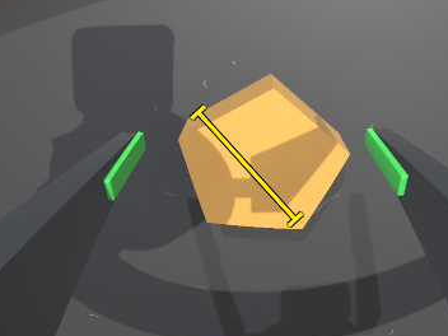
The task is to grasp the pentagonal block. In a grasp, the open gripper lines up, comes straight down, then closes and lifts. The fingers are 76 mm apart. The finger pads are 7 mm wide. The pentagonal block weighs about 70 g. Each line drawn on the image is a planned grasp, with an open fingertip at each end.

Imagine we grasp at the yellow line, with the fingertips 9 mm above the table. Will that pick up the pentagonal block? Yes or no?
Yes
